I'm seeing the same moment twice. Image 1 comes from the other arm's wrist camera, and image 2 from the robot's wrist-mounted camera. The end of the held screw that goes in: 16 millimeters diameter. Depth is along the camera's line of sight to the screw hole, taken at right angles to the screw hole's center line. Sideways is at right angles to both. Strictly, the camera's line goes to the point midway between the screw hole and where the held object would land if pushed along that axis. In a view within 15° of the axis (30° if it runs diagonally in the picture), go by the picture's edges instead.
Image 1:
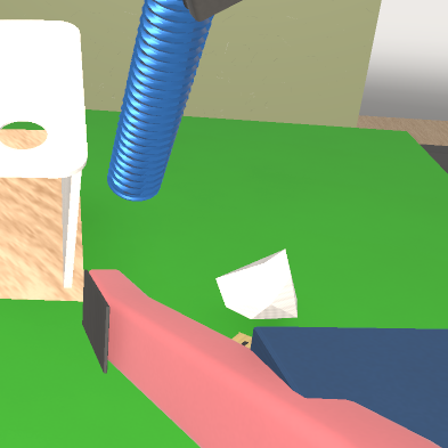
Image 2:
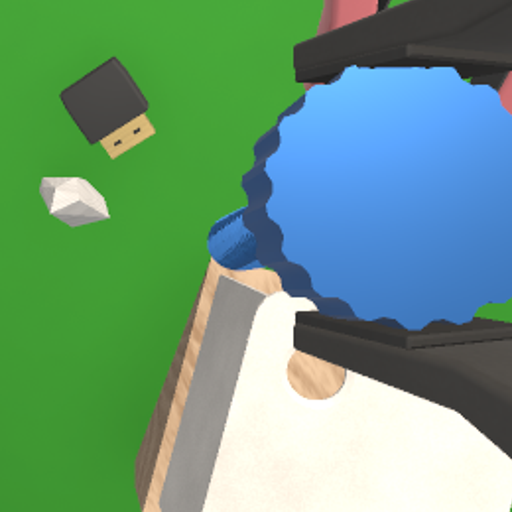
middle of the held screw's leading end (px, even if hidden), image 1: (133, 182)
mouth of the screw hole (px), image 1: (22, 131)
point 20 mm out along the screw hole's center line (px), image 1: (23, 80)
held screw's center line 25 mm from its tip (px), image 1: (149, 119)
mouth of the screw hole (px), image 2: (317, 372)
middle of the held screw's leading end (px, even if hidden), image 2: (234, 243)
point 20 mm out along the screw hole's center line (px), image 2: (347, 393)
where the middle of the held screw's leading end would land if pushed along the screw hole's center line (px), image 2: (230, 242)
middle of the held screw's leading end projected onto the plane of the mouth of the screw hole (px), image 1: (131, 194)
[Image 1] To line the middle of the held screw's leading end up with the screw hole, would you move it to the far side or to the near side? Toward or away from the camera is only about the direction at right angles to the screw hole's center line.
far side
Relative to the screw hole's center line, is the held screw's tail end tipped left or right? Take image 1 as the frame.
right
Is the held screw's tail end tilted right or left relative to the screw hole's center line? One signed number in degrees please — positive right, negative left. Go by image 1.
3
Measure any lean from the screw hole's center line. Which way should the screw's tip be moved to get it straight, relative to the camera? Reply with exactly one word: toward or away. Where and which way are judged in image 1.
toward
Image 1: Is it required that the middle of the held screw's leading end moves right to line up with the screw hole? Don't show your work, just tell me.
no
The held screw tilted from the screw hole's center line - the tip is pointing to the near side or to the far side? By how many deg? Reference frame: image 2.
4° to the far side
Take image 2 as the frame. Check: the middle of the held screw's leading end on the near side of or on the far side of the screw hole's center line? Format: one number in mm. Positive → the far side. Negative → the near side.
-38.4
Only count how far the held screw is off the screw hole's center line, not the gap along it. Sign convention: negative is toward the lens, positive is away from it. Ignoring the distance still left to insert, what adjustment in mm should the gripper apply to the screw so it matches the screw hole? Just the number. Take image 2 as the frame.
38.4
